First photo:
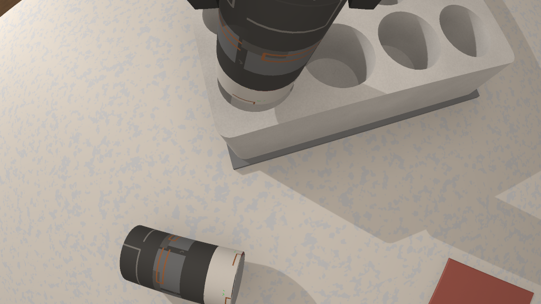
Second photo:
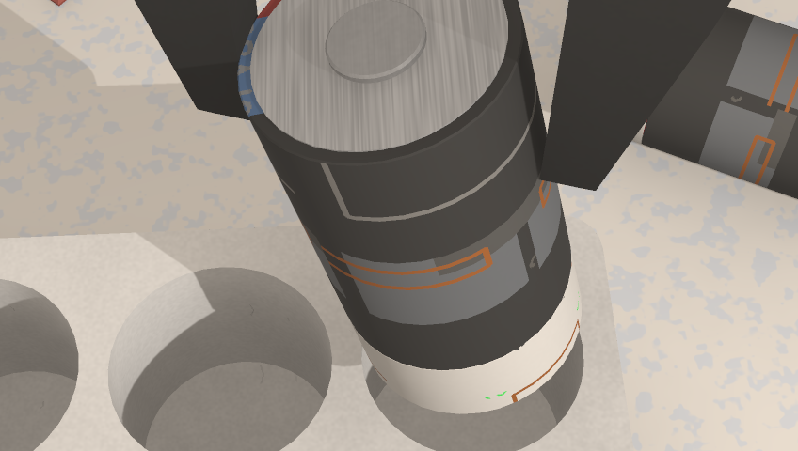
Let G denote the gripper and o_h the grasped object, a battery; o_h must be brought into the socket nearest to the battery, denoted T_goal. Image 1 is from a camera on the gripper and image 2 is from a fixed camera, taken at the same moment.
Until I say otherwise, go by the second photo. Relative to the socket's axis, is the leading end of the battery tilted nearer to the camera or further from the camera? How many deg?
1 deg nearer
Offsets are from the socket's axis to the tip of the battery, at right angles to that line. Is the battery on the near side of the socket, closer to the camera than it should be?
No
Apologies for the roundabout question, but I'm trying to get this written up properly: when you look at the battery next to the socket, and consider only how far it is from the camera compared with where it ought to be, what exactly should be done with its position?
Move it closer to the camera
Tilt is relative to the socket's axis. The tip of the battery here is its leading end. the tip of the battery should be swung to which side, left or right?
left
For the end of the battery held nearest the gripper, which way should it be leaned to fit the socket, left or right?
right
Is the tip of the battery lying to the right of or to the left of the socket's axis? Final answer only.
left
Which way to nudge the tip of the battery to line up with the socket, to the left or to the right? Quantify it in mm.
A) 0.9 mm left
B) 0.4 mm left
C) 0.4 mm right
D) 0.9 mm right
D
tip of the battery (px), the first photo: (256, 67)
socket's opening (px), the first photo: (256, 75)
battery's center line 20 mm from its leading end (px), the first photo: (264, 41)
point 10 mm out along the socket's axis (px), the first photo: (253, 64)
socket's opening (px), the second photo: (472, 352)
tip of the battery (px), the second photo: (470, 314)
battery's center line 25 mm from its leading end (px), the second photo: (438, 222)
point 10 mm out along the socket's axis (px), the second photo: (475, 323)
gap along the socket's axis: 10.0 mm
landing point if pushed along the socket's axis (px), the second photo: (467, 344)
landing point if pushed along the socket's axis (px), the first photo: (258, 77)
